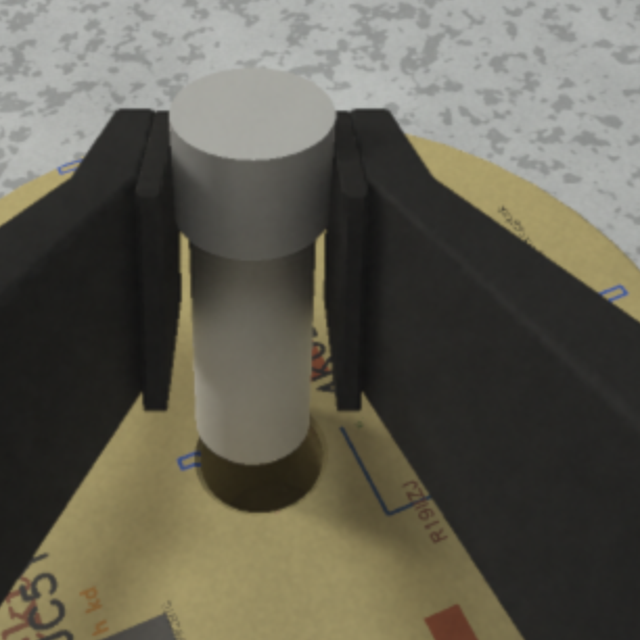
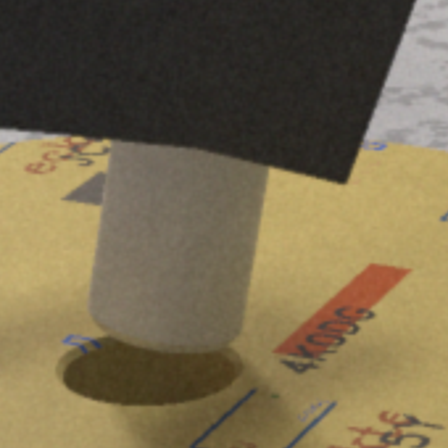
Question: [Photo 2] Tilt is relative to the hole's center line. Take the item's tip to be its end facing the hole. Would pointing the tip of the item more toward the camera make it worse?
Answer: Yes
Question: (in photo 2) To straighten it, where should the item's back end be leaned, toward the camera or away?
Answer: It should be leaned toward the camera.
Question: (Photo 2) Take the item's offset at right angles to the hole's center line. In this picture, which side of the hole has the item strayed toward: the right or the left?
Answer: It has strayed toward the right.
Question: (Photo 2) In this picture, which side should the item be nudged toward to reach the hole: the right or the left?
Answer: It should be nudged toward the left.
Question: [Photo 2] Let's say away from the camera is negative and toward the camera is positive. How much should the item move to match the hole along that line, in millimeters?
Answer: +2.2 mm
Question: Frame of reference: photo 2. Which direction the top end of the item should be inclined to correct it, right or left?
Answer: It should be inclined to the left.
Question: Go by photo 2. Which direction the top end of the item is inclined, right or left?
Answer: It is inclined to the right.
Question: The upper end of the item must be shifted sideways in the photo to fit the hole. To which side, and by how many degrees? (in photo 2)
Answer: Left, 10°
